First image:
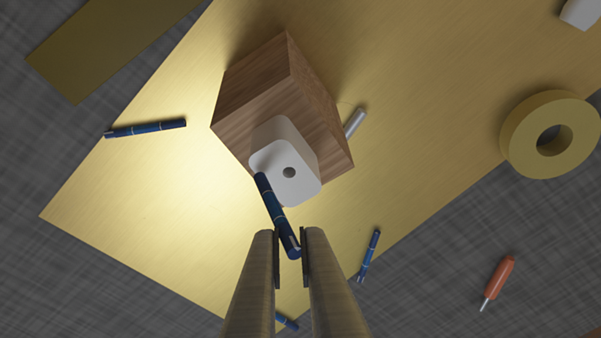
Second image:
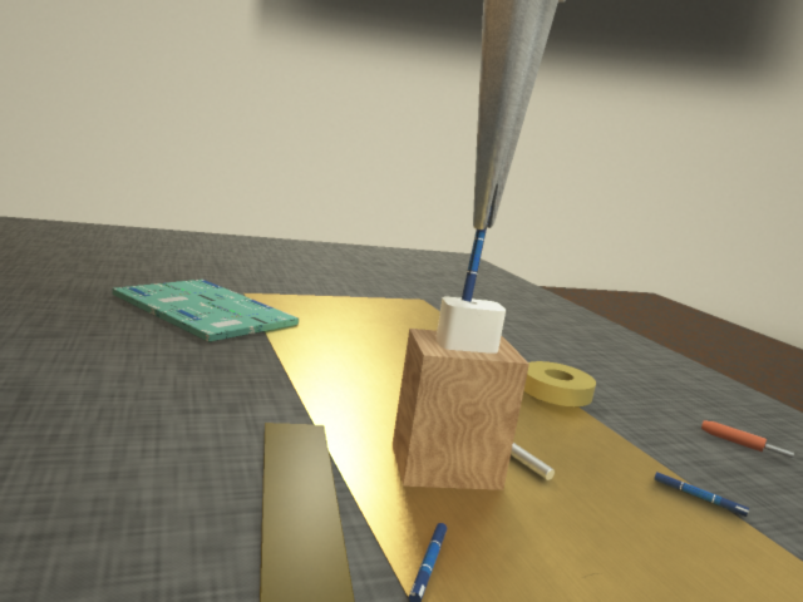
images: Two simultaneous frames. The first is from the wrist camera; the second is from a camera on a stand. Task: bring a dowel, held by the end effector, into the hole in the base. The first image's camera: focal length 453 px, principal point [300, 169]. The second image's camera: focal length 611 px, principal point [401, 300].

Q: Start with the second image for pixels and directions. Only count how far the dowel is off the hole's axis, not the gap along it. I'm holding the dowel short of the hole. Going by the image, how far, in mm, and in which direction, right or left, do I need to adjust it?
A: 3.3 mm, right
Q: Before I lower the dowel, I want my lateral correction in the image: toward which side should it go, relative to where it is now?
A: The right.
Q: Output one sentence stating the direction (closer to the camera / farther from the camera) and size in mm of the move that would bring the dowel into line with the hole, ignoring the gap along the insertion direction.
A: Move it 11.8 mm farther from the camera.
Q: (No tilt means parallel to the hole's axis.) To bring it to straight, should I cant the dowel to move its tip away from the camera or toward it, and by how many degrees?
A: Tip away from the camera, 15°
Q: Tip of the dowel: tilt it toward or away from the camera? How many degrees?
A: Away, 15°
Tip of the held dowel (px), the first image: [259, 177]
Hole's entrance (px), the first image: [289, 172]
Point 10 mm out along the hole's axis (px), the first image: [290, 185]
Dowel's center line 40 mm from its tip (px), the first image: [286, 235]
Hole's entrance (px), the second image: [472, 302]
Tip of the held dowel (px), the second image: [466, 301]
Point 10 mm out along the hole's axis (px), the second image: [475, 284]
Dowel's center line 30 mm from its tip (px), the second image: [478, 243]
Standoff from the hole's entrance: 3.1 mm
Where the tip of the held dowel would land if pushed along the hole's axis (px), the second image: [465, 306]
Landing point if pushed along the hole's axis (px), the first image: [259, 173]
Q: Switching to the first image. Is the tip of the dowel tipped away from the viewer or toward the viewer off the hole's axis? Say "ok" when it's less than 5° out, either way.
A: ok
